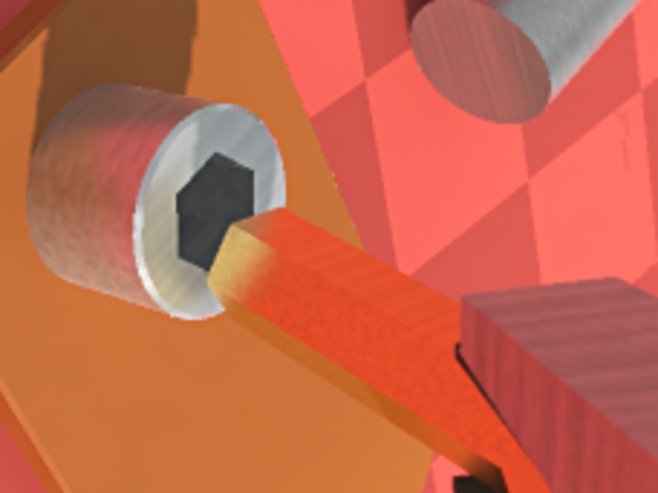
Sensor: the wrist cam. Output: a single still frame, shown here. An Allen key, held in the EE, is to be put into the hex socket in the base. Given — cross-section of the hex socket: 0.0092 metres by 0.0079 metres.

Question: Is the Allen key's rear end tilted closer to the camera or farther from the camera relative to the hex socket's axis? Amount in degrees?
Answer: Closer, 5°

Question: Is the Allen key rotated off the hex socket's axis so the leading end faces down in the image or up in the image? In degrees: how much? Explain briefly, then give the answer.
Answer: Leading end at (250, 259)
20 mm back along its center line: (463, 386)
If it were straight, that would be at (501, 329)
The difference has a component of 64.7 px down in the image
At about 16.41 px/mm, that's 64.7 / 16.41 = 3.9 mm
Its rear end leans asin(3.9 / 20) = 11° that way, so its leading end points up in the image
=> Up, 11°

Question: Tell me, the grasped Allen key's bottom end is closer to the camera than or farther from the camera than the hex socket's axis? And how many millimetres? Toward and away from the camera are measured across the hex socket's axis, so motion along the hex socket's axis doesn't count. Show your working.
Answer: Leading end at (250, 259), hex socket at (216, 213)
Gap along the axis ≈ 2.1 mm
Pushed straight in, it lands at (227, 253)
Its miss has a component of 21.5 px farther from the camera
Scale that way ≈ 9.23 px/mm
Offset = 21.5 / 9.23 = 2.3 mm
=> Farther, 2.3 mm

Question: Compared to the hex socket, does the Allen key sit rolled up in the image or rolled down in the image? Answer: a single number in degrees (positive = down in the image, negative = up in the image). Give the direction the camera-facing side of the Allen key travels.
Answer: -23

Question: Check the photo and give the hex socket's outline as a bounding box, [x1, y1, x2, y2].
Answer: [176, 153, 254, 273]

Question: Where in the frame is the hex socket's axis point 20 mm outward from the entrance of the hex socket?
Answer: (461, 276)
